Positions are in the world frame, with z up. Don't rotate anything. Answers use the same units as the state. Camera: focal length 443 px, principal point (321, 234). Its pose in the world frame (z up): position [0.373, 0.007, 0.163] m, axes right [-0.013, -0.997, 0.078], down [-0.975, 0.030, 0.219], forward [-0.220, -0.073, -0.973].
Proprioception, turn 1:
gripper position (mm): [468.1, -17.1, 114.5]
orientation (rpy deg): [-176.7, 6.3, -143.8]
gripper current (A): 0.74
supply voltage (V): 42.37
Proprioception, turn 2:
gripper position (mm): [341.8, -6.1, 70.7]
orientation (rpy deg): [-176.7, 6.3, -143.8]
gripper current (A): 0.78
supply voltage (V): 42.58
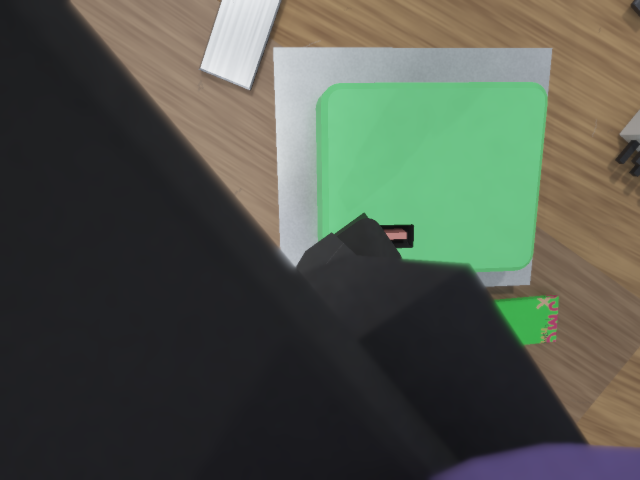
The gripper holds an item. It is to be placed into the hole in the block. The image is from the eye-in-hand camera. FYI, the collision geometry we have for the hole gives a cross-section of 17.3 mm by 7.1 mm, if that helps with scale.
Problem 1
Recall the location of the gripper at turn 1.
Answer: [468.1, -17.1, 114.5]
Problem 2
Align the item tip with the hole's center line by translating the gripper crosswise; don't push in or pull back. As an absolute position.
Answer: [339.7, -19.0, 70.7]
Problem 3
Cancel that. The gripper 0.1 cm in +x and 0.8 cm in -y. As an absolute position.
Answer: [342.8, -14.1, 70.7]
